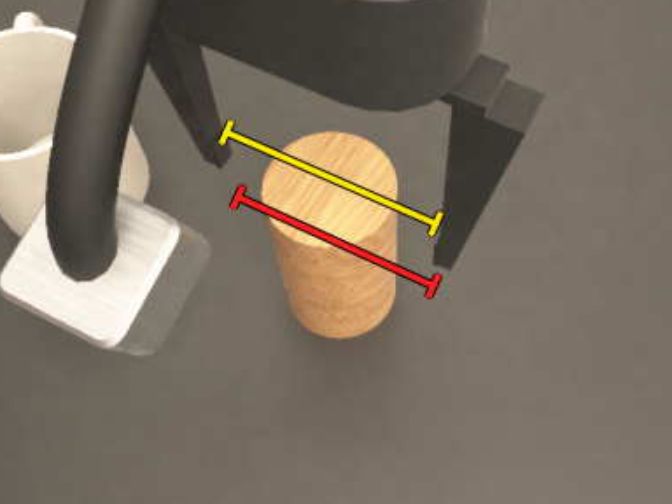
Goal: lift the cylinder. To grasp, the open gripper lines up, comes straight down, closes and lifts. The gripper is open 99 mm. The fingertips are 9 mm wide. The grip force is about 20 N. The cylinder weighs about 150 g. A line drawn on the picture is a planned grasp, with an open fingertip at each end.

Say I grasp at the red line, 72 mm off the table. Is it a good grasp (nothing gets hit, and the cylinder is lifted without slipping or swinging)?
Yes.
